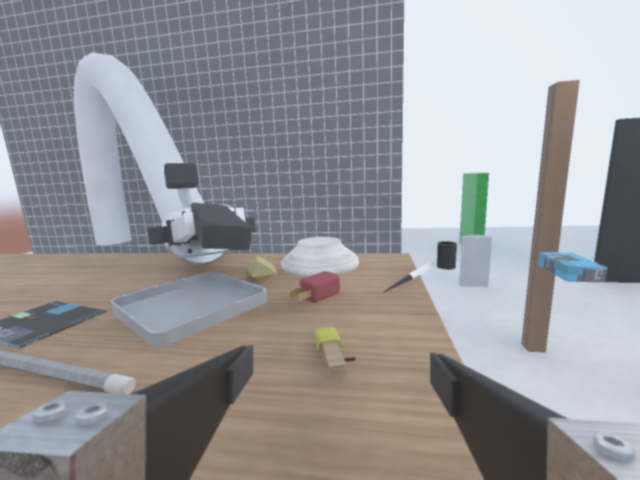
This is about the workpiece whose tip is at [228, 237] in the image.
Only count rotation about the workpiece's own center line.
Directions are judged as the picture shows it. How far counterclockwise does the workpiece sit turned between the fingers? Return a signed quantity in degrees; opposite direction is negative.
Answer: -10.8
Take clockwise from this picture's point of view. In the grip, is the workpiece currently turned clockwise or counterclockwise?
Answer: Clockwise
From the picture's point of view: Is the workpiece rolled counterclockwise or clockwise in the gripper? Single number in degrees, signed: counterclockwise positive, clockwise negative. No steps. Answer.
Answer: -10.8
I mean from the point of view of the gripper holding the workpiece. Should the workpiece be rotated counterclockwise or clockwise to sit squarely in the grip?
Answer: Clockwise
